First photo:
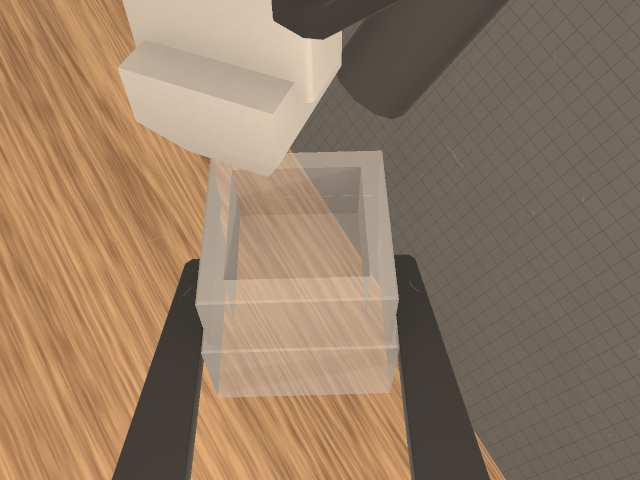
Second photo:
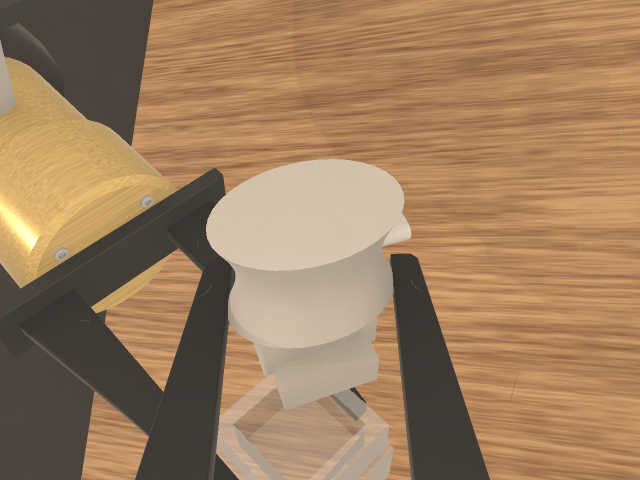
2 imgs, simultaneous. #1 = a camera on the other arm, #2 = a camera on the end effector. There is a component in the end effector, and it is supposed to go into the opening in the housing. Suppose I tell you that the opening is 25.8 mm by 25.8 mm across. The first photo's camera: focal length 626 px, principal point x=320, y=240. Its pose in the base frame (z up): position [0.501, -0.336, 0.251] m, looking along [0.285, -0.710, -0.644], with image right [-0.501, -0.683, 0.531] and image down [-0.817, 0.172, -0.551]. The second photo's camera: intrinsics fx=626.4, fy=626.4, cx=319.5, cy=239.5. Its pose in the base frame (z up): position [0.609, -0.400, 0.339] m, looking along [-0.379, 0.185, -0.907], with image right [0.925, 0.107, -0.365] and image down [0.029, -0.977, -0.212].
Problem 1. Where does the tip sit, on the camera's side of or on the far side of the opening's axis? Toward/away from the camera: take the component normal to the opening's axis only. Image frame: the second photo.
Far side

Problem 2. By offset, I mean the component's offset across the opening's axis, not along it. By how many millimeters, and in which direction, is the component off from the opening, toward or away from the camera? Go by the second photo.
4 mm away from the camera

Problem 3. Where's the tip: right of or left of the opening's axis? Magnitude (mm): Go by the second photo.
Right, 6 mm

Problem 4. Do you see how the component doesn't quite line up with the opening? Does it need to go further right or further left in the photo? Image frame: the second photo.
It needs to go further left.

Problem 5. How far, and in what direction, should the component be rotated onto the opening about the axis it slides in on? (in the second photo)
24.8 degrees counterclockwise

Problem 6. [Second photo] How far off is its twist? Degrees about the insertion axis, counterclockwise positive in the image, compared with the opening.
-24.8

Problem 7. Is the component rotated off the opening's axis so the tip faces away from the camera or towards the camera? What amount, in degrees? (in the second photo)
0.0 deg

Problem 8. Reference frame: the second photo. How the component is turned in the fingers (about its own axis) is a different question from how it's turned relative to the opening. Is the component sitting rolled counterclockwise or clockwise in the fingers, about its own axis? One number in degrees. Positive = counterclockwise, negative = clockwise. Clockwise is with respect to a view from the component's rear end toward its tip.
19.2

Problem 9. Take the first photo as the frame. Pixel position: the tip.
x=248, y=133

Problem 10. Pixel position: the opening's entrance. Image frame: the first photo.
x=296, y=219

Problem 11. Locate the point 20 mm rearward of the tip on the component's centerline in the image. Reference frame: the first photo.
x=232, y=26

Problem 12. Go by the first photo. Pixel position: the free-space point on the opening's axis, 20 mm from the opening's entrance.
x=291, y=145

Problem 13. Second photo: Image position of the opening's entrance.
x=299, y=424

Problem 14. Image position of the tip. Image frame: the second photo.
x=316, y=371

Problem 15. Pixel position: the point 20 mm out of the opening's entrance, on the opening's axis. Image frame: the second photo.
x=295, y=390

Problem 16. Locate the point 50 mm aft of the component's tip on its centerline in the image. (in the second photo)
x=308, y=244

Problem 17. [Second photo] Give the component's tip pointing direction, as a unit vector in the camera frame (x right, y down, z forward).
[0.03, 0.65, 0.76]

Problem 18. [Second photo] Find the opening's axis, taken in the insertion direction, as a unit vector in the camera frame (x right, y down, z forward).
[0.03, 0.65, 0.76]

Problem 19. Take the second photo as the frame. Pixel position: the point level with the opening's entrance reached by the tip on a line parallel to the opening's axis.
x=319, y=409

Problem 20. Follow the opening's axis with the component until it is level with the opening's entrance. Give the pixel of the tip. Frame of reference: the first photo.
x=260, y=217
